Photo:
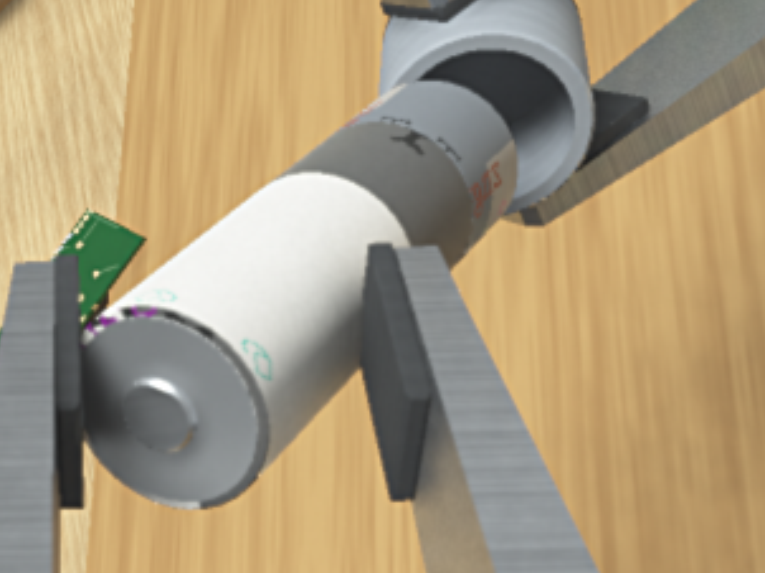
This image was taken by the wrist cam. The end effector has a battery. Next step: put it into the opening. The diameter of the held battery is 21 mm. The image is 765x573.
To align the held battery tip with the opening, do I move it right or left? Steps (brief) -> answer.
Tip at (433, 163), opening at (482, 129)
Gap along the axis ≈ 7.1 mm
Pushed straight in, it lands at (433, 136)
Its miss has a component of 49.3 px left
Scale that way ≈ 8.34 px/mm
Offset = 49.3 / 8.34 = 5.9 mm
Final answer: right

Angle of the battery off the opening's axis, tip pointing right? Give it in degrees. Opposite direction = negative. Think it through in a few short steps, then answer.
Tip at (433, 163)
50 mm back along its center line: (256, 325)
If it were straight, that would be at (428, 409)
The difference has a component of 169.2 px left
At about 10.26 px/mm, that's 169.2 / 10.26 = 16.5 mm
Its rear end leans asin(16.5 / 50) = 19° that way, so its tip points right
Final answer: 19

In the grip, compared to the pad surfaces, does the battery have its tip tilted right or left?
right

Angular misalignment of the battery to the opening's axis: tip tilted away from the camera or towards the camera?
away
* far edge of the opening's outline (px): (482, 205)
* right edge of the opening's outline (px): (575, 123)
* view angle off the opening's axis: 28°
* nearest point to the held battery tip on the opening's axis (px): (483, 157)
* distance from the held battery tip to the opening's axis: 5.9 mm
